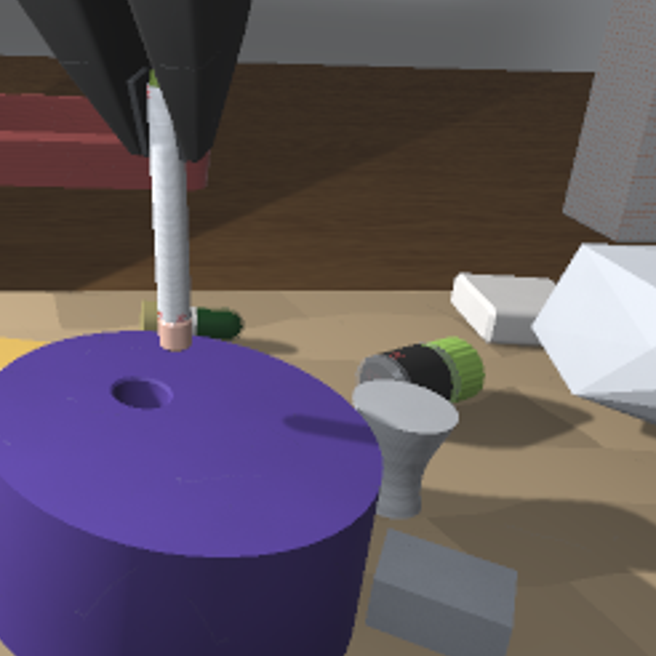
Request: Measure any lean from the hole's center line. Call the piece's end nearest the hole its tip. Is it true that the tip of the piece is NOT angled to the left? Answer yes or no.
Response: yes

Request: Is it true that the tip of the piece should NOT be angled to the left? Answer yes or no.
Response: no

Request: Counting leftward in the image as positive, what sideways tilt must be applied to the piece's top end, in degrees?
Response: -7.6°

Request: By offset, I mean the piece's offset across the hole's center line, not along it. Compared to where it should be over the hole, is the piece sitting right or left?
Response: right

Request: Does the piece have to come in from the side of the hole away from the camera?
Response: No

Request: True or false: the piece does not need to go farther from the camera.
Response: False

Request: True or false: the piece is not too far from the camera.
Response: True
